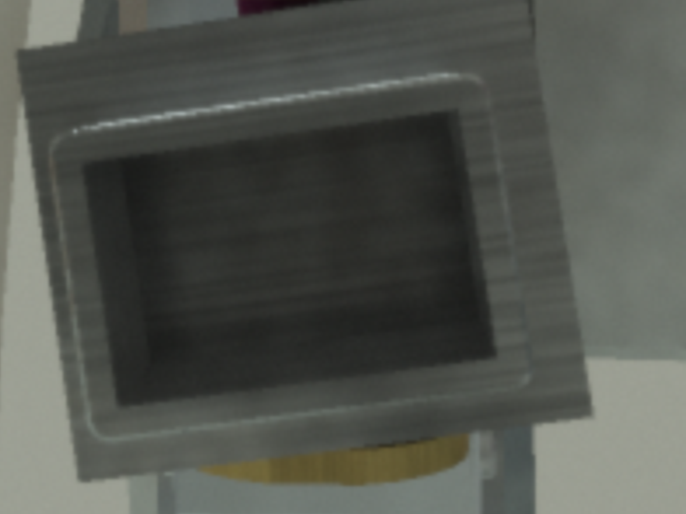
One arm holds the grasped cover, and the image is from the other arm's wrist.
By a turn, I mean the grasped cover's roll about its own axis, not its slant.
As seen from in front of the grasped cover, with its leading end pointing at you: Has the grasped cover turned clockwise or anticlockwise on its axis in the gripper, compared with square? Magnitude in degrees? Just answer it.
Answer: anticlockwise, 8 deg
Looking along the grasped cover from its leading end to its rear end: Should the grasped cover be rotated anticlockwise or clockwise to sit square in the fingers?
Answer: clockwise
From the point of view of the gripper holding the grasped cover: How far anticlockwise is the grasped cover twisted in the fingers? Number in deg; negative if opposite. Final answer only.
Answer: -8
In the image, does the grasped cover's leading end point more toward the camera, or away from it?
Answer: toward
